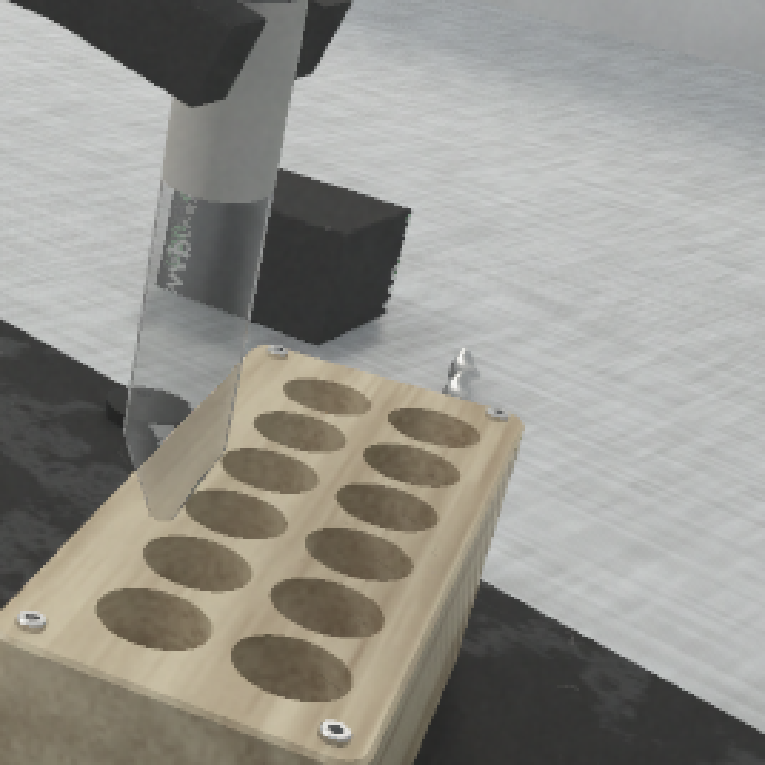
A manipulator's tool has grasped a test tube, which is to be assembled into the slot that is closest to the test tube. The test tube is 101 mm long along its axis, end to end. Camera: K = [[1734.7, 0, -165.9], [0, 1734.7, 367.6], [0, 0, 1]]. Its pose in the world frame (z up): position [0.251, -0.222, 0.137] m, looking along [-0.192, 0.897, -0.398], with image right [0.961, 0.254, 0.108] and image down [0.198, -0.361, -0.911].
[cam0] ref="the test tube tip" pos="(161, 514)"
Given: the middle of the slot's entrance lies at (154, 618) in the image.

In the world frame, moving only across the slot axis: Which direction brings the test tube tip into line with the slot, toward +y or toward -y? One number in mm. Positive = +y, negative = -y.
4.8
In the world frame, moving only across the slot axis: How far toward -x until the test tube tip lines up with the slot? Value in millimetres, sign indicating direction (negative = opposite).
-2.0
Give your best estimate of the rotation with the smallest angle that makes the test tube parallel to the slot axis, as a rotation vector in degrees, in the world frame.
[-5, 2, 0]
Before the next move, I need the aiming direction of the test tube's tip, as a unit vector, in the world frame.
[0.03, 0.09, -1.00]
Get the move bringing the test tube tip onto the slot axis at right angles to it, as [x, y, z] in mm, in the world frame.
[2.0, 4.8, 0.0]
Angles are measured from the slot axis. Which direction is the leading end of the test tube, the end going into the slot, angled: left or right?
right
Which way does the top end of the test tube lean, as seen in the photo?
Left
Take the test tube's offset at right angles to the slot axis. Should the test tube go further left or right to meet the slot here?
right
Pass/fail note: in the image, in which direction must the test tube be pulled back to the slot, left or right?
Right
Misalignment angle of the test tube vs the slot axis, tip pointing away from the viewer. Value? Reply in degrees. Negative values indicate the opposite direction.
5
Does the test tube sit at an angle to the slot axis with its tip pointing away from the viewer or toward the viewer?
Away
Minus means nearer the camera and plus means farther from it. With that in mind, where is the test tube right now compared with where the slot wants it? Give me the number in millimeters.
-4.9 mm
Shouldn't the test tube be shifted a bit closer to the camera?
No
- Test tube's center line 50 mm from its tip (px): (217, 181)
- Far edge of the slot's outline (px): (159, 590)
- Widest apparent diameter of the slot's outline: 119 px
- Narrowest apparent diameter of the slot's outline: 58 px
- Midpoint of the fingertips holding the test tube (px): (275, 52)
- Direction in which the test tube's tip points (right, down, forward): [-0.05, 0.88, 0.47]
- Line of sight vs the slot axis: 60 degrees
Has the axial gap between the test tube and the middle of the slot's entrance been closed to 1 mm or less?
No
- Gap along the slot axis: 19.3 mm
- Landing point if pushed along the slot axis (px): (137, 631)
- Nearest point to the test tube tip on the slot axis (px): (178, 502)
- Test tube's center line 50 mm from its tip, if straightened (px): (233, 173)
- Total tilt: 6 degrees
